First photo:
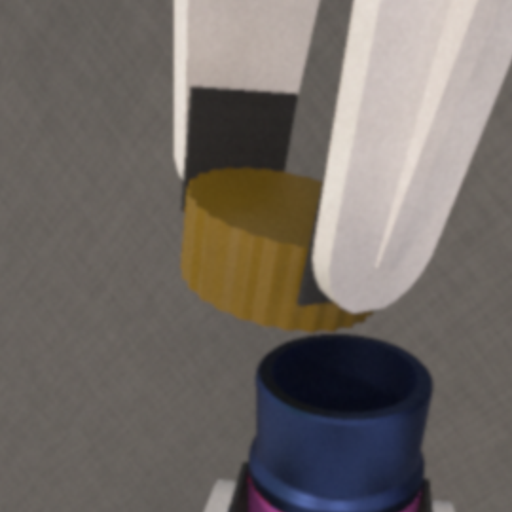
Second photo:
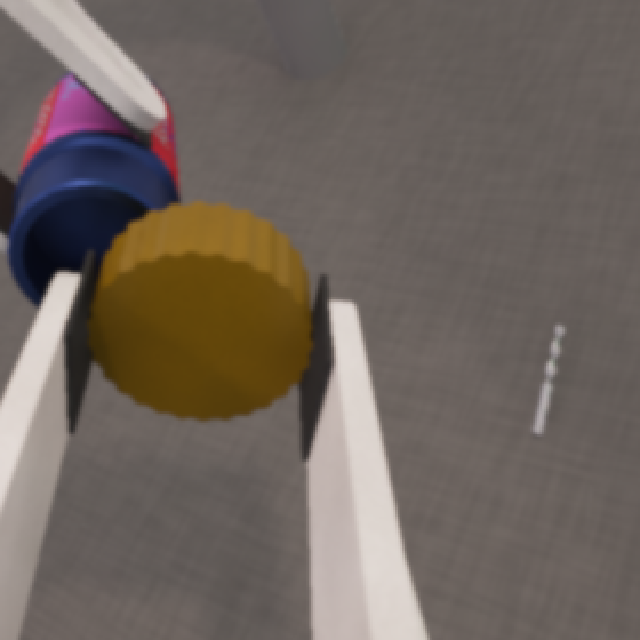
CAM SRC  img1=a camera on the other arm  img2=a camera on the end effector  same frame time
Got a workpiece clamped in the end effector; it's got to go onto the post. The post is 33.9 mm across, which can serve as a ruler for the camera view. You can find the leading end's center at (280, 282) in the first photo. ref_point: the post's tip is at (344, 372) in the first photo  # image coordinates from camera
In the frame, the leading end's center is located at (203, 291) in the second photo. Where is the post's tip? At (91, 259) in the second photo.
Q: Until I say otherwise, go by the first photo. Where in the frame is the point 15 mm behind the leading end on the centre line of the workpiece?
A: (294, 206)
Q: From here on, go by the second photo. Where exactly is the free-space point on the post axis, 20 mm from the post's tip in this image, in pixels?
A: (85, 315)
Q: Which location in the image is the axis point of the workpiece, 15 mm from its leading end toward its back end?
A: (198, 344)
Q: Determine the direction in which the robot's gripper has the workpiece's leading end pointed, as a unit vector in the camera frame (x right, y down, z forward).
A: [0.11, -0.64, 0.76]
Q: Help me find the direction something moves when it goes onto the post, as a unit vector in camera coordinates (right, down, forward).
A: [-0.01, -0.56, 0.83]
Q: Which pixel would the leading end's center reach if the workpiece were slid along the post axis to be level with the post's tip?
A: (200, 264)
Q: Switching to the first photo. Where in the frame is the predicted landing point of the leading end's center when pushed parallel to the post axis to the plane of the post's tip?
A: (279, 328)
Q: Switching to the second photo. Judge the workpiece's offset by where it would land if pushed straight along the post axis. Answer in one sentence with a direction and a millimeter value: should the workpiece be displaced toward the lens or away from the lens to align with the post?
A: It should be displaced 1.1 mm toward the lens.
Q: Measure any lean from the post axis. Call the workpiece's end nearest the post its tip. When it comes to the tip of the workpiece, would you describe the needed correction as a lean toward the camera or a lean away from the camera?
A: Away
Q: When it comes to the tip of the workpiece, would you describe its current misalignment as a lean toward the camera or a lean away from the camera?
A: Toward
